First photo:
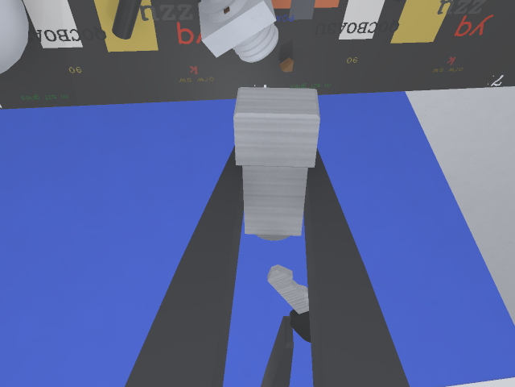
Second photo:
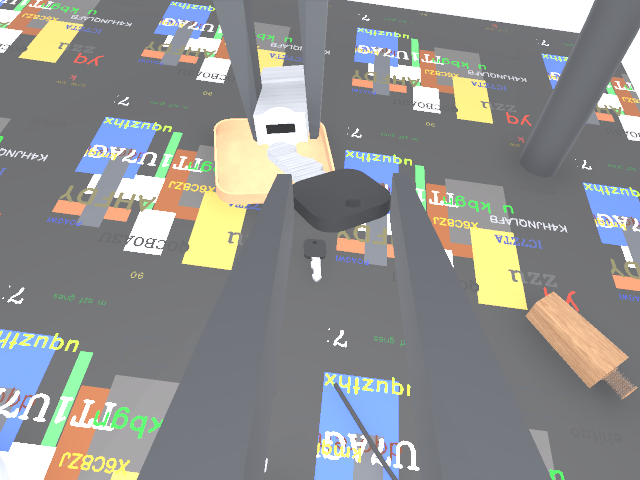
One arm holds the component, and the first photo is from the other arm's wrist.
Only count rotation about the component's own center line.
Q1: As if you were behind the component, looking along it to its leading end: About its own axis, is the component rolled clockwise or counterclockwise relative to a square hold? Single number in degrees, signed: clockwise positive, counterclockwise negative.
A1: -1
